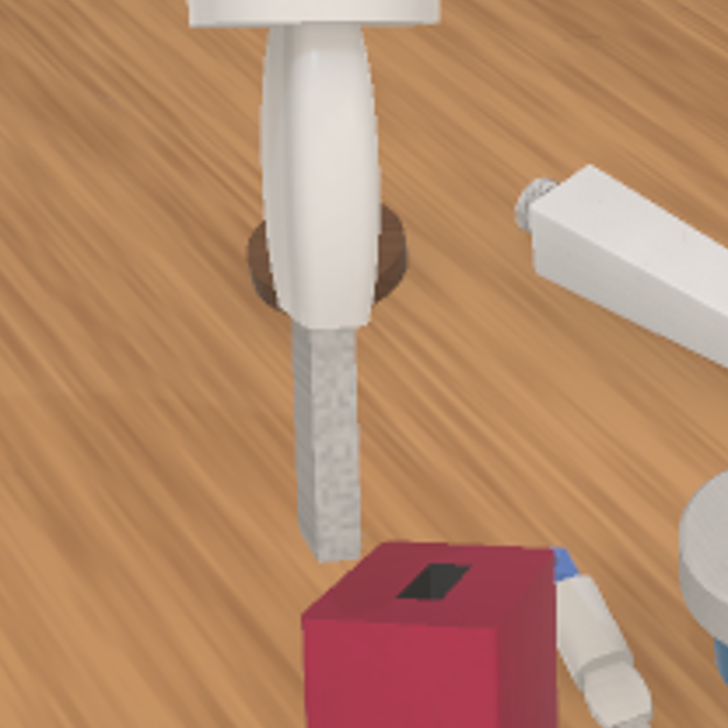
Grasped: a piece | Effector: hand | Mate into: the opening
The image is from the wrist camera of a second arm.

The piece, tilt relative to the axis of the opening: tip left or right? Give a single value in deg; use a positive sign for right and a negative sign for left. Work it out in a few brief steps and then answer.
Tip at x=329, y=547
20 mm back along its center line: x=316, y=145
If it were straight, that would be at x=314, y=145
The difference has a component of 2.2 px right
At about 20.88 px/mm, that's 2.2 / 20.88 = 0.1 mm
Its rear end leans asin(0.1 / 20) = 0° that way
=> 0
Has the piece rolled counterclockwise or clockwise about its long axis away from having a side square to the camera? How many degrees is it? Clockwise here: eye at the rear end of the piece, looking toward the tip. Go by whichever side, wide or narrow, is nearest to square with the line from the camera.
Counterclockwise, 9°
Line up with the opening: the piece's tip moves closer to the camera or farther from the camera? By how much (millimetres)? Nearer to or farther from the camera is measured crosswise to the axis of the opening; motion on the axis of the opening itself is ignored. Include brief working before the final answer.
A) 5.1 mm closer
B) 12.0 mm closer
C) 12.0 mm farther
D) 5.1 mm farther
Tip at x=329, y=547, opening at x=435, y=581
Gap along the axis ≈ 3.6 mm
Pushed straight in, it lands at x=331, y=616
Its miss has a component of 30.7 px closer to the camera
Scale that way ≈ 5.97 px/mm
Offset = 30.7 / 5.97 = 5.1 mm
=> D
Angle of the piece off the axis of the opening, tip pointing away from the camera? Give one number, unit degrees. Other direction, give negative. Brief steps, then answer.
If it were straight, the piece would be seen about 74° from end-on
It's seen about 75° from end-on
Its rear end leans 75 - 74 = 1° farther from the camera, so its tip points closer to the camera
=> -1
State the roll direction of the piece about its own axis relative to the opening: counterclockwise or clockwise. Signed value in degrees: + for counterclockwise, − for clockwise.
30
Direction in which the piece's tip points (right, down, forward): [0.01, 0.99, 0.14]
